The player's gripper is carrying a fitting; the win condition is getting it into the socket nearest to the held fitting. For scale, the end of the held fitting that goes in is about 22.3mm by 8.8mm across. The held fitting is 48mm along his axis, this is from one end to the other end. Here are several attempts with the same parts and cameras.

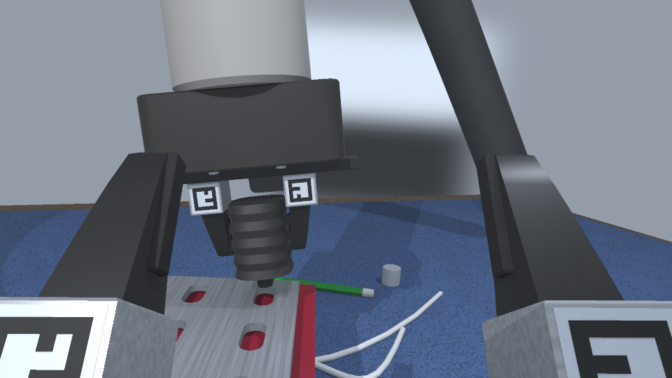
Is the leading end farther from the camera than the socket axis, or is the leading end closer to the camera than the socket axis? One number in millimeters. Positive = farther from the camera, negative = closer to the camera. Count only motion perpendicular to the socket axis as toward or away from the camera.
0.2
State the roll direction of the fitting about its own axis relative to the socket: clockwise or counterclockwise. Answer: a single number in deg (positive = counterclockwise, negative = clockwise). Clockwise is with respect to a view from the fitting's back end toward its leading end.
0
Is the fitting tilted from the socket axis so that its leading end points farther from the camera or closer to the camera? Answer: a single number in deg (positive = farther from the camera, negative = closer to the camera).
-5
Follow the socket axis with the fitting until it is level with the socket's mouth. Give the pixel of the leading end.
(266, 295)
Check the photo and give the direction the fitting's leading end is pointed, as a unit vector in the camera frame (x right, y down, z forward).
[0.09, 0.99, 0.15]

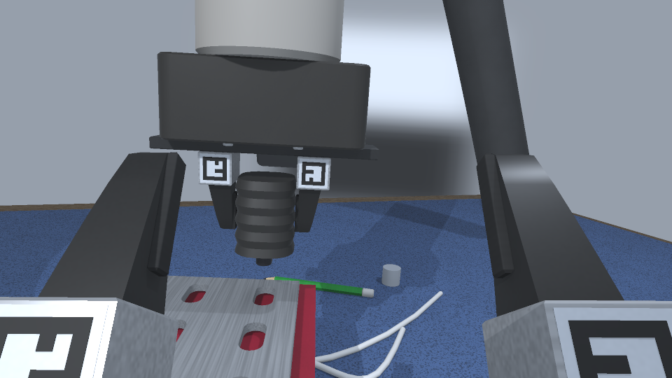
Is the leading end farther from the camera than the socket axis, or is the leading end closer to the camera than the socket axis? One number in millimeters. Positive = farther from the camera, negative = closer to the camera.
0.0
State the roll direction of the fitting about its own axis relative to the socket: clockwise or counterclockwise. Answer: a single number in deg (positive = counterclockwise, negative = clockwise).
0
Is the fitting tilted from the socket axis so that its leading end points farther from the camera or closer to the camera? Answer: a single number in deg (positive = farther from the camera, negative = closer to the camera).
0
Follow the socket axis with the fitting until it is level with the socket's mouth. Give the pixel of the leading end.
(264, 295)
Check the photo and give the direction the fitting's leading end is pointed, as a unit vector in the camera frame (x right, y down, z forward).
[-0.06, 0.98, 0.21]

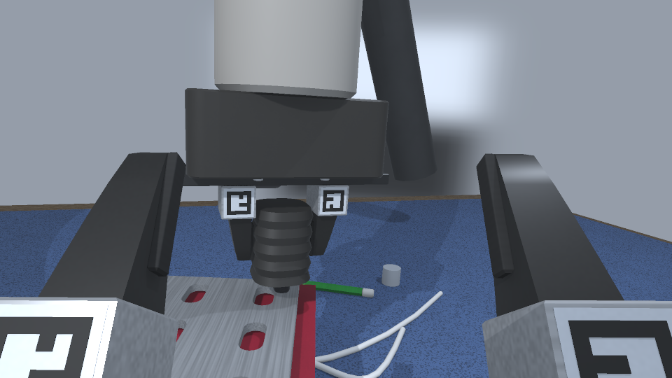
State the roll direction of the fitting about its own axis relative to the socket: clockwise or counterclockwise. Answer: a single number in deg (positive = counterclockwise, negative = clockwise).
17
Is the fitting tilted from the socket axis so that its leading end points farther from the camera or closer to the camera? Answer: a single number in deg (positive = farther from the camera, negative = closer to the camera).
0
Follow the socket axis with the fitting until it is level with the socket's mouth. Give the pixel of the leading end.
(279, 295)
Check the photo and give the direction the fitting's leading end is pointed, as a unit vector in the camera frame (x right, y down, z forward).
[-0.06, 0.98, 0.21]
